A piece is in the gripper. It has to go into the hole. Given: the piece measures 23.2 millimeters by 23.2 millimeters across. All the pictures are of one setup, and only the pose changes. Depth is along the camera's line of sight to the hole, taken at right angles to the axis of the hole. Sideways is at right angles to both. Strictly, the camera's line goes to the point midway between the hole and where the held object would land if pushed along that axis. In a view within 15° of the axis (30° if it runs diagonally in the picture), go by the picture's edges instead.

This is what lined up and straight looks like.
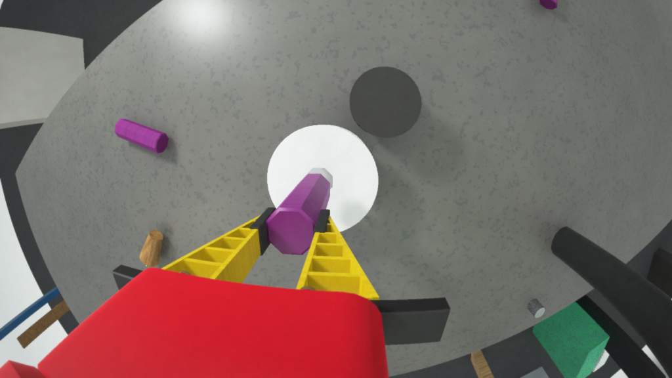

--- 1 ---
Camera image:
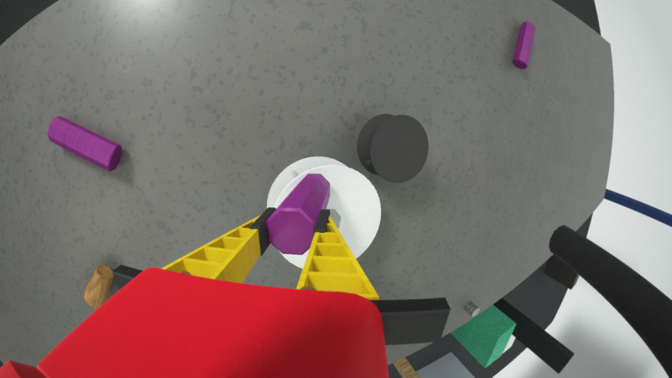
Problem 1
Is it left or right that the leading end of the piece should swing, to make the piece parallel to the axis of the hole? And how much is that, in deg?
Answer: 22 degrees left
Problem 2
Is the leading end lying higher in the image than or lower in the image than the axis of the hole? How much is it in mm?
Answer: 31.0 mm higher
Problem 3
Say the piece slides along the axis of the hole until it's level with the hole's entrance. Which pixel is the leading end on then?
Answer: (313, 187)

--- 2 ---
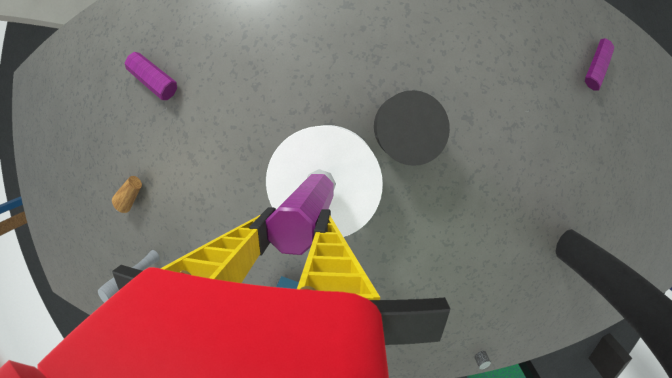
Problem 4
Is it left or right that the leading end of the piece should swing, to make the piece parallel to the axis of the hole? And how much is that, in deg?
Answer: 2 degrees left
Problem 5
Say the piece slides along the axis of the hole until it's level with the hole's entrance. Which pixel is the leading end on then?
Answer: (320, 184)
